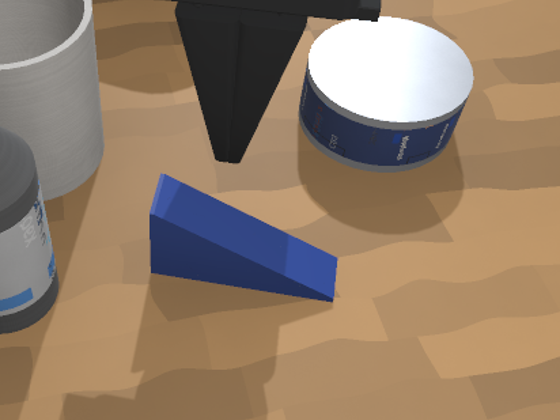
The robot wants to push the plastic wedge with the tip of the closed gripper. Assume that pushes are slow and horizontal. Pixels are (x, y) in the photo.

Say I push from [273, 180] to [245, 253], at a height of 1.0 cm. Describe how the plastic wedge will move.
It slides, and turns clockwise by about 20° (seen from above).

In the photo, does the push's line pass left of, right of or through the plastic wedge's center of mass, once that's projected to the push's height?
Right of it

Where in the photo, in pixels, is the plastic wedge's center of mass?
[219, 244]
